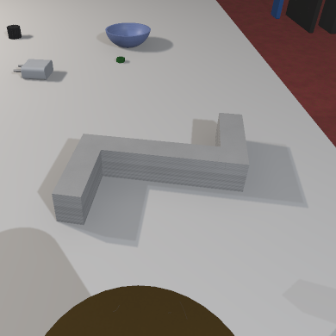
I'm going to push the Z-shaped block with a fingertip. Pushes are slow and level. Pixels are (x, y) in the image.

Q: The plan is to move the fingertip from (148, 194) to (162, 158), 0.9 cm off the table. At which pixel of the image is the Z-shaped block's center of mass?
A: (160, 161)

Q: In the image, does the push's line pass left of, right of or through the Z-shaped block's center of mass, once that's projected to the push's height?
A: Through it

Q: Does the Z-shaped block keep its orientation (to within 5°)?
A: Yes.
